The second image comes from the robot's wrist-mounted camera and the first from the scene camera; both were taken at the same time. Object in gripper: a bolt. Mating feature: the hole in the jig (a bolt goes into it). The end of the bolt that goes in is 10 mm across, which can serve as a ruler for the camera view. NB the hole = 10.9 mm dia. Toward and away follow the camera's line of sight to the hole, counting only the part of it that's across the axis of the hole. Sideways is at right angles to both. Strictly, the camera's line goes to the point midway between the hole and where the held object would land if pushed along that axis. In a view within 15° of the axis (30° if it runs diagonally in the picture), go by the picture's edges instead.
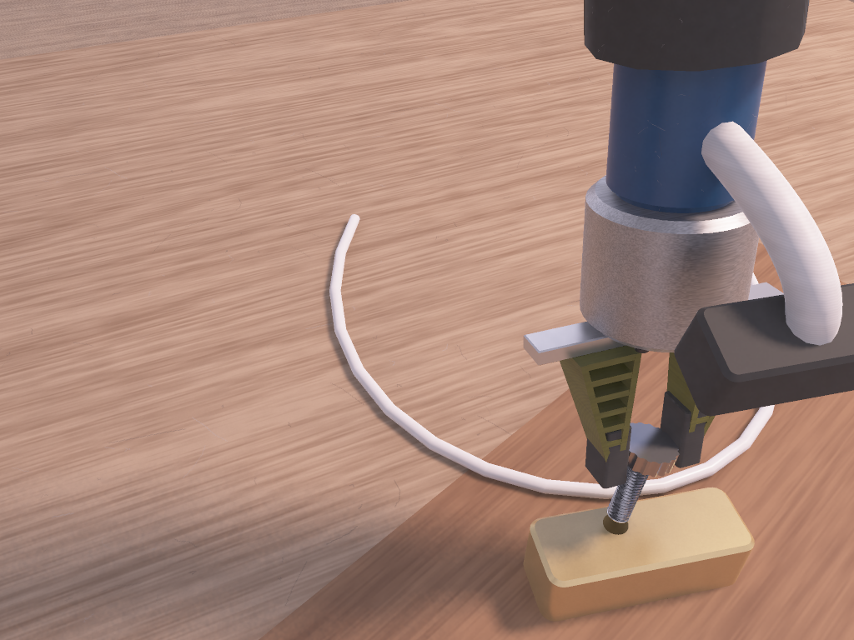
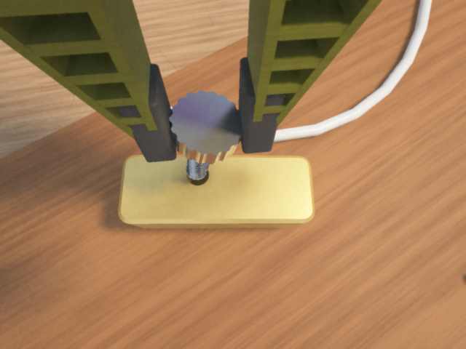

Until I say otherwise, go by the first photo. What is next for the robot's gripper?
Swing the bolt's back end 5 degrees left and 11 degrees closer to the camera, pivoting on its leading end. Then guide it straight in.
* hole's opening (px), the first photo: [615, 523]
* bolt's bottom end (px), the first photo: [617, 514]
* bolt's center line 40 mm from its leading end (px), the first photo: [648, 445]
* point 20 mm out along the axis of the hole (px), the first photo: [624, 495]
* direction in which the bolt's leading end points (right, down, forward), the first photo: [-0.18, 0.82, 0.54]
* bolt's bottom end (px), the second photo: [196, 170]
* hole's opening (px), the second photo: [197, 174]
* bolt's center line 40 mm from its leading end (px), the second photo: [207, 123]
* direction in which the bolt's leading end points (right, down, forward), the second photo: [-0.21, 0.36, 0.91]
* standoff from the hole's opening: 6.0 mm
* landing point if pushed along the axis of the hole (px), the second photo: [197, 173]
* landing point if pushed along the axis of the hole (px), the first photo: [615, 523]
